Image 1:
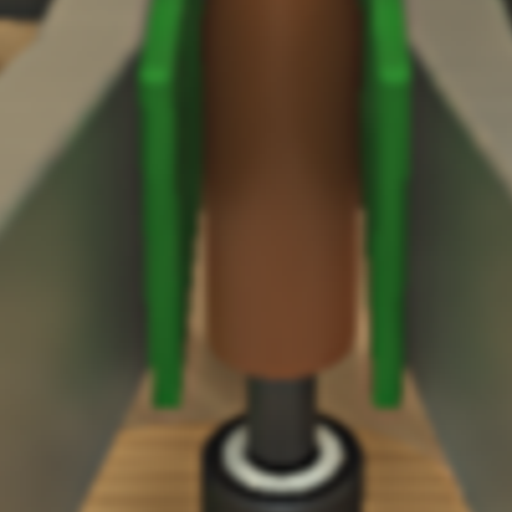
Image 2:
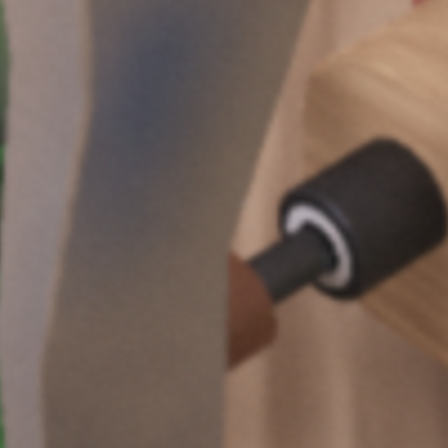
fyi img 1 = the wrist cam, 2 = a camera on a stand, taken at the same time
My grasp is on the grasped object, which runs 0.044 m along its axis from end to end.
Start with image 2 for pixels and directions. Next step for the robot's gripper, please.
It's lined up and straight, so push it straight in.
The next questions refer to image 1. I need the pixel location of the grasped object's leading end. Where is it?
(280, 452)
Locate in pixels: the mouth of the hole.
(282, 452)
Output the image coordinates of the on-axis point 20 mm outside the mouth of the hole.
(281, 231)
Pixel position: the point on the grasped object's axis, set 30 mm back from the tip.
(281, 109)
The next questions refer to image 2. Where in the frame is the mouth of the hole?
(318, 247)
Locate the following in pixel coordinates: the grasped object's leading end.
(318, 247)
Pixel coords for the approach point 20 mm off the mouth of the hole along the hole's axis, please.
(169, 340)
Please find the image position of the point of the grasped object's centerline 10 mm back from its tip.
(244, 293)
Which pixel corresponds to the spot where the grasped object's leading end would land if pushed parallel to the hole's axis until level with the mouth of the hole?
(319, 246)
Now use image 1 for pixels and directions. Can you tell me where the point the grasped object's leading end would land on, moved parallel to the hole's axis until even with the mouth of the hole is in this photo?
(280, 454)
